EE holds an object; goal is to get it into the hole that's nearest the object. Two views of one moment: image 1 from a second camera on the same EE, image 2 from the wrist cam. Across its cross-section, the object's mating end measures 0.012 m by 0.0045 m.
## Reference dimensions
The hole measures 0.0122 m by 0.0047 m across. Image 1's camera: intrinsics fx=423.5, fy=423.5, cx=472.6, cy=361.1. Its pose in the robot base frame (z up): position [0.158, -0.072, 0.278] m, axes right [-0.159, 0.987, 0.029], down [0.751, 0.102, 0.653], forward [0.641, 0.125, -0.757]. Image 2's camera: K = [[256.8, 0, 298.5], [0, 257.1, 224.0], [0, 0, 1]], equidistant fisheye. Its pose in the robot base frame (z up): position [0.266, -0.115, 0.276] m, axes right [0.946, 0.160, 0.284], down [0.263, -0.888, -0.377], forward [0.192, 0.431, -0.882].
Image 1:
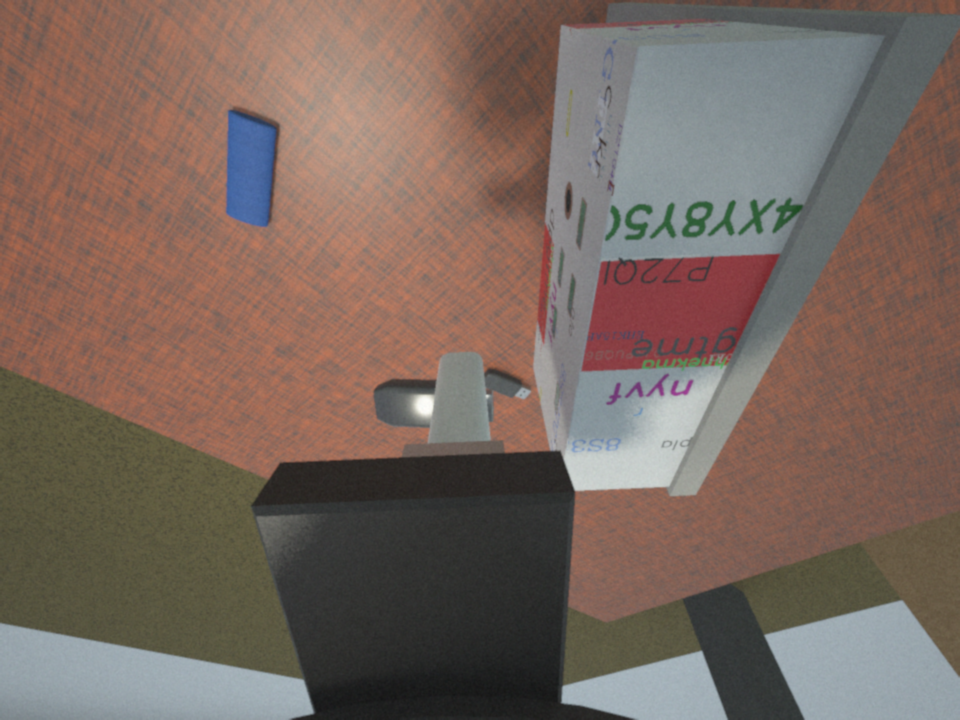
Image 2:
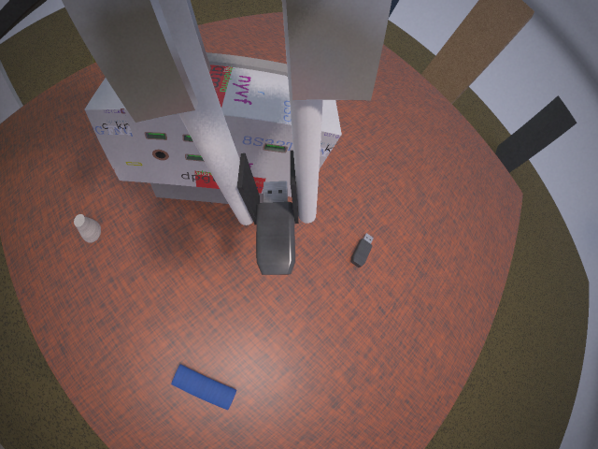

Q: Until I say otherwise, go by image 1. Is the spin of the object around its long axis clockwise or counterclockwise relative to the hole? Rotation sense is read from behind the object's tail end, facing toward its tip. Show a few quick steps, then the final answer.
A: Across its tip, its midline runs from (492, 391) to (493, 419)
Matched to the hole, that would run from (492, 394) to (494, 416)
So it's rolled about 18° counterclockwise
Answer: counterclockwise

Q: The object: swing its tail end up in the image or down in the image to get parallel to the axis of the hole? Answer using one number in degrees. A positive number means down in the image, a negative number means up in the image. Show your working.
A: Tip at (493, 405)
30 mm back along its center line: (417, 403)
If it were straight, that would be at (415, 409)
The difference has a component of 5.7 px up in the image
At about 2.59 px/mm, that's 5.7 / 2.59 = 2.2 mm
Its tail end leans asin(2.2 / 30) = 4° that way, so its tip points down in the image
Answer: 4

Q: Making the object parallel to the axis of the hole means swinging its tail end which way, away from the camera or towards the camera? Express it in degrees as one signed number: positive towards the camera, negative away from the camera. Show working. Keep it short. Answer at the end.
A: If it were straight, the object would be seen about 88° from end-on
It's seen about 96° from end-on
Its tail end leans 96 - 88 = 8° away from the camera, so its tip points towards the camera
Answer: 8

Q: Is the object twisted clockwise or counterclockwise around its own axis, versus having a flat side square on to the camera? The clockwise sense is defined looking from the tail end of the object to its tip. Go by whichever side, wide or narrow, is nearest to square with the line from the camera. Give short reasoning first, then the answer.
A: Across its tip, its midline runs from (492, 391) to (493, 419)
Square to the camera, that would run from (493, 390) to (492, 421)
So it's rolled about 29° clockwise
Answer: clockwise
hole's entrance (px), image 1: (557, 398)
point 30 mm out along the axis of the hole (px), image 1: (479, 401)
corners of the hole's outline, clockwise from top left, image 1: (557, 382), (559, 391), (556, 413), (554, 404)
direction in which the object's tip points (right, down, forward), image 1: [0.99, 0.02, -0.15]
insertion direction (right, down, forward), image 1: [1.00, -0.04, 0.00]
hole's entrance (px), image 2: (275, 148)
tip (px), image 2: (275, 182)
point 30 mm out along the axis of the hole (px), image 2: (273, 193)
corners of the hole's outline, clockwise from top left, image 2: (265, 144), (286, 147), (284, 152), (264, 149)
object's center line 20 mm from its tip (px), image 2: (275, 220)
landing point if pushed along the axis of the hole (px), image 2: (276, 145)
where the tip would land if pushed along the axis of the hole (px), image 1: (558, 403)
